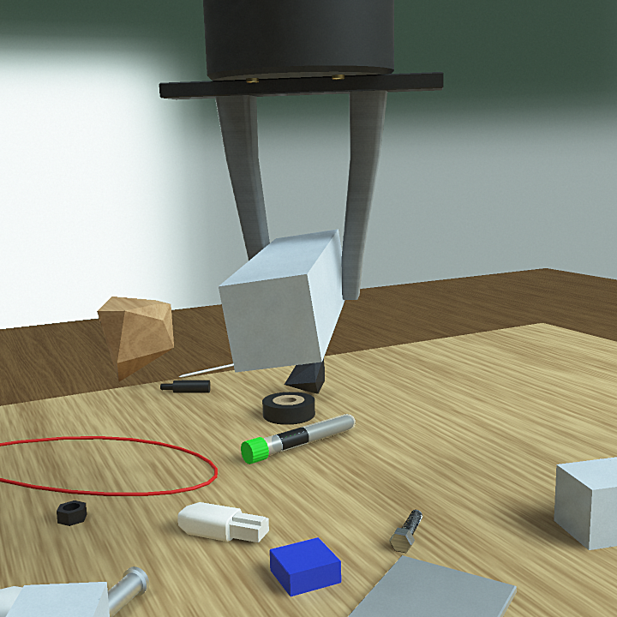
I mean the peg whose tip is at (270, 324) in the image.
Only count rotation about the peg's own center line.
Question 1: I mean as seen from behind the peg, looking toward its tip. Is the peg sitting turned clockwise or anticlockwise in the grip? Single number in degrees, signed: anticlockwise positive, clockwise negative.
-8
